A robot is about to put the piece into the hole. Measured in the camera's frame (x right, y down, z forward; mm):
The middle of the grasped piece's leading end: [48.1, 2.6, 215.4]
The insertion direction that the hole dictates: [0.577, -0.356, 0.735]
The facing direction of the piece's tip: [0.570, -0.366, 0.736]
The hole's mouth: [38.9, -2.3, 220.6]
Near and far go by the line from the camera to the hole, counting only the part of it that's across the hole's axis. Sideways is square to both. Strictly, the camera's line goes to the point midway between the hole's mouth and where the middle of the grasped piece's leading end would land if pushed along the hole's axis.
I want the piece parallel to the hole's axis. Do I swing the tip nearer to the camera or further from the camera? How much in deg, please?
0 degrees

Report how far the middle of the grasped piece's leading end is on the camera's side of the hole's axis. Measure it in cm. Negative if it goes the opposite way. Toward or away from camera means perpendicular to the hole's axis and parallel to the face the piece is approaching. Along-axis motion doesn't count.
0.56

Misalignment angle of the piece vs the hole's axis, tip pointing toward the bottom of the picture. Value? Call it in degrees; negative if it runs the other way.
-1

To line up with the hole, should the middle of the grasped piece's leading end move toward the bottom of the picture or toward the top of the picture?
up
